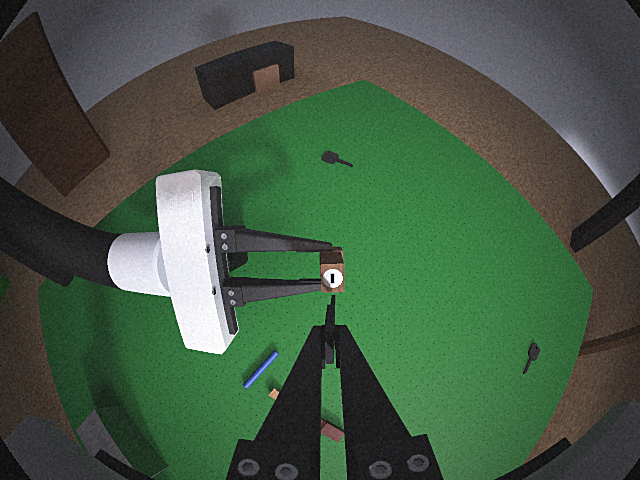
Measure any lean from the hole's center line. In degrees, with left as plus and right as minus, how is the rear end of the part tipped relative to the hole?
+4°
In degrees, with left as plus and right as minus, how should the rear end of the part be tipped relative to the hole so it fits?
-4°
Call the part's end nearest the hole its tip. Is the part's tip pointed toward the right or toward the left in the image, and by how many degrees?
Toward the right, 4°
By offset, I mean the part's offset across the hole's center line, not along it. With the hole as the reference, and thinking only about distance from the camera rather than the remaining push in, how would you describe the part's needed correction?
Closer to the camera
